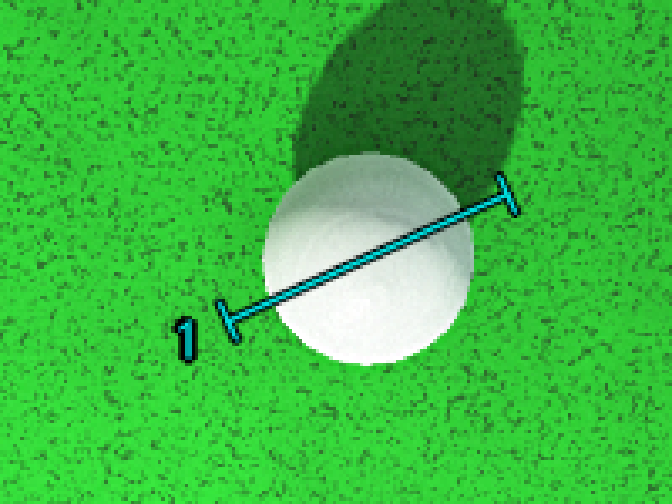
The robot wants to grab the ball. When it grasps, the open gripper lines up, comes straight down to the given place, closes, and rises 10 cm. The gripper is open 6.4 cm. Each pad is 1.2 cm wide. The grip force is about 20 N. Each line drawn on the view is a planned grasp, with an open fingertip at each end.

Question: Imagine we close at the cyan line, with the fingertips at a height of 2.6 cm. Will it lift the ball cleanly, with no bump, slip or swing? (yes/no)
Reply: yes
